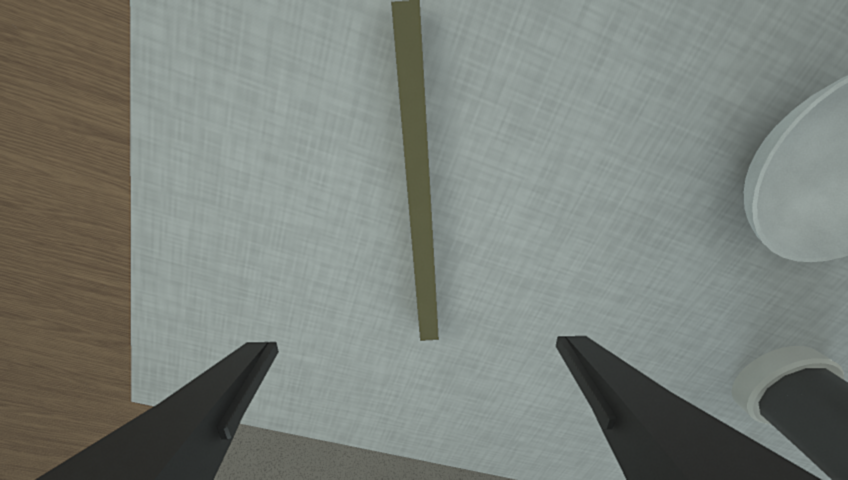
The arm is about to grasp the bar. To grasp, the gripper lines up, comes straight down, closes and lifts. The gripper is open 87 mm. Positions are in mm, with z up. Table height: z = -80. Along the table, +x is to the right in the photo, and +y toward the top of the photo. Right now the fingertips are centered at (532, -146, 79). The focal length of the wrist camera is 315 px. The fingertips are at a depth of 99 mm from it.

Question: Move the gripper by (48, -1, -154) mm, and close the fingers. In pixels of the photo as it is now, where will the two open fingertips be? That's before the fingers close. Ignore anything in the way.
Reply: (422, 205) and (535, 204)

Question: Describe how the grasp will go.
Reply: A finger hits the bar on the way in.

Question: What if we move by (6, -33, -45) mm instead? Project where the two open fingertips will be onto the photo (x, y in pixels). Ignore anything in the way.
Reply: (339, 333) and (518, 330)

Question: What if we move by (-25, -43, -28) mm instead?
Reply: (264, 380) and (460, 375)

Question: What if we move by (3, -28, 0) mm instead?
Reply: (300, 409) and (550, 403)

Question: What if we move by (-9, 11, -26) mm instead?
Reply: (275, 274) and (508, 271)

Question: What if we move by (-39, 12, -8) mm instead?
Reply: (158, 299) and (432, 295)

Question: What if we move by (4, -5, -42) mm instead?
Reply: (327, 289) and (524, 286)

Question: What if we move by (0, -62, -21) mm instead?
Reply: (322, 422) and (514, 418)

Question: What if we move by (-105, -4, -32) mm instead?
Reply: (47, 303) and (266, 299)
